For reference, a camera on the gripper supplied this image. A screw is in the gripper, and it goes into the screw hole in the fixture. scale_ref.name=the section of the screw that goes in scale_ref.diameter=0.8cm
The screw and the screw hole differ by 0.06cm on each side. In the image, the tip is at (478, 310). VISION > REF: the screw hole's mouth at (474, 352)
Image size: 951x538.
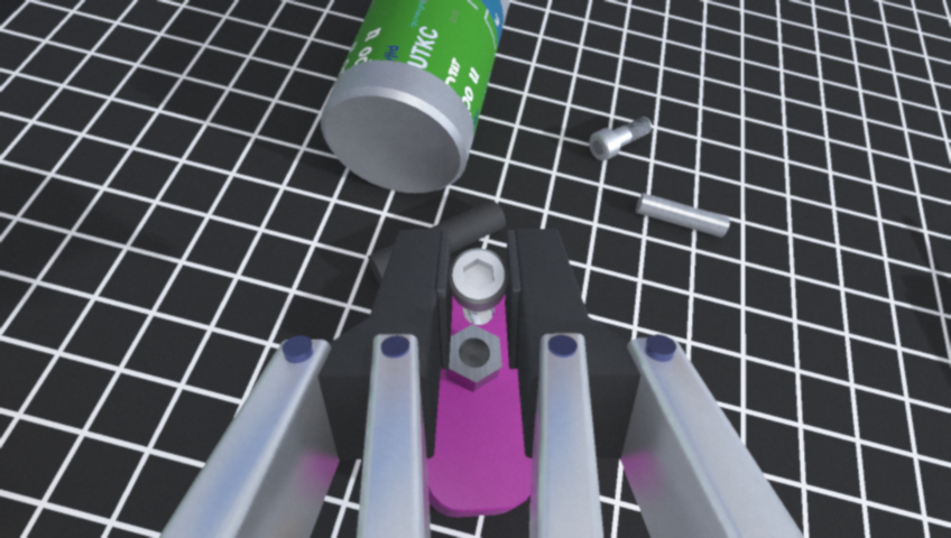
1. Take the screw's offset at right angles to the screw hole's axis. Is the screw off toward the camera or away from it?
away
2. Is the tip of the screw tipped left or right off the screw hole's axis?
Right
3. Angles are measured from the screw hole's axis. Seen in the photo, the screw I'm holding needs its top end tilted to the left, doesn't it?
No
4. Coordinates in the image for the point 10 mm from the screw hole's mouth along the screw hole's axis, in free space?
(478, 340)
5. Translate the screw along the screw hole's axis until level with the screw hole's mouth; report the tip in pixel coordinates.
(469, 344)
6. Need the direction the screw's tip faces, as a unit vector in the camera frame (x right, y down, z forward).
[0.01, 0.34, 0.94]
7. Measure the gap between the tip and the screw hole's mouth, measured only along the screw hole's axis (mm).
25 mm
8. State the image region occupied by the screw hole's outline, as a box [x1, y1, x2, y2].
[458, 337, 490, 367]
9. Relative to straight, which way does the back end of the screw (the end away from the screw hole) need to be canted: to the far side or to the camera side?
Far side
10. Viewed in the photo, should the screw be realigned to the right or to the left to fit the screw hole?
Right
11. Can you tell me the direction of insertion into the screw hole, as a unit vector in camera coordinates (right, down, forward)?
[-0.11, 0.47, 0.88]
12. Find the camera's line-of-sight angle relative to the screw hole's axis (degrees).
20°
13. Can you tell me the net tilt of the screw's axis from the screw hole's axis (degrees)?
10°
